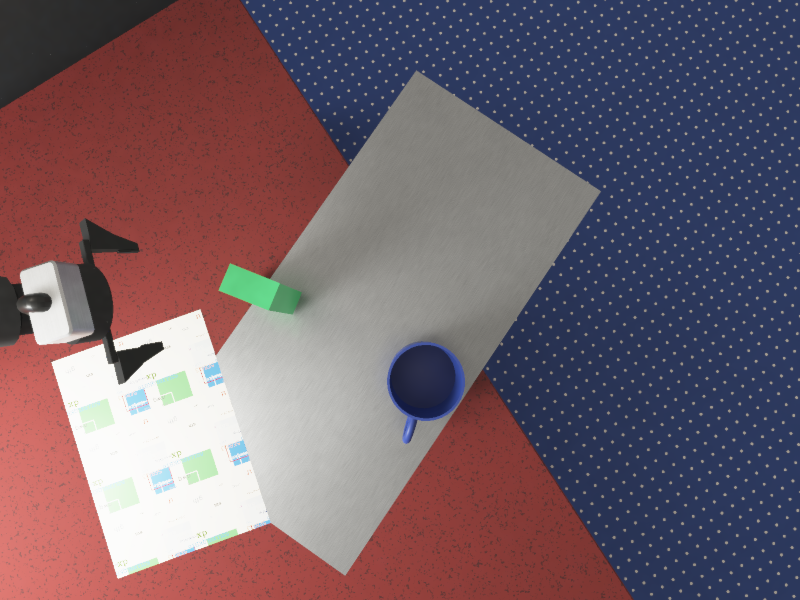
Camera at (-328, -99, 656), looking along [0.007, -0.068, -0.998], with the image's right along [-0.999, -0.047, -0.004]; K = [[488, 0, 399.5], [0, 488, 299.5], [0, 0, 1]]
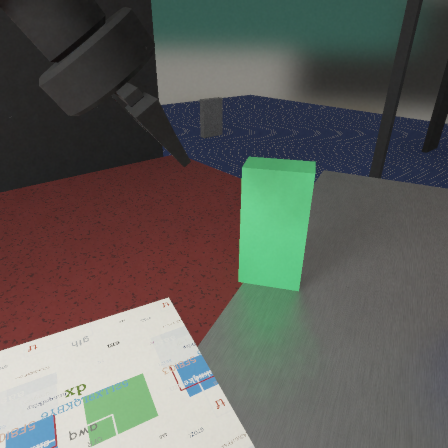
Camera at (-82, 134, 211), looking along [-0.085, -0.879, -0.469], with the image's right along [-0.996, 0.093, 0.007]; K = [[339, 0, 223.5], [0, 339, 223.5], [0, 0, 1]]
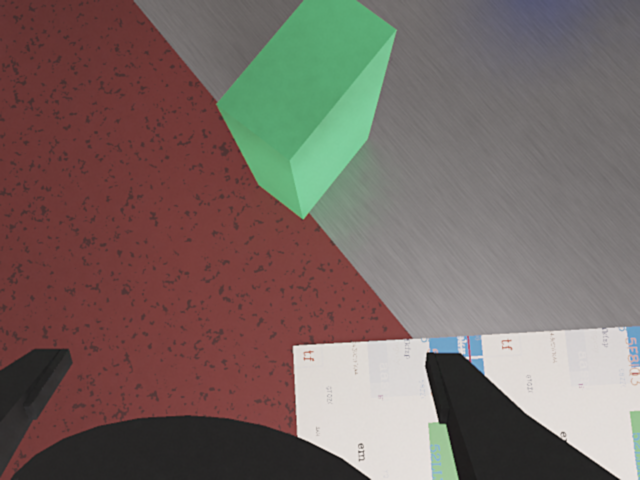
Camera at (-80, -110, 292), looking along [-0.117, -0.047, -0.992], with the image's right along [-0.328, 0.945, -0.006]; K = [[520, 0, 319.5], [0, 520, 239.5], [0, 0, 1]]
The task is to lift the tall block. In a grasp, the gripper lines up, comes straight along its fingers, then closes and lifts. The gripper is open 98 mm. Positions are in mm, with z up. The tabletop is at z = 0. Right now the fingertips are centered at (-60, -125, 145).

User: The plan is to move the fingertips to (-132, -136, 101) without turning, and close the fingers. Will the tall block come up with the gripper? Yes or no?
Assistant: No
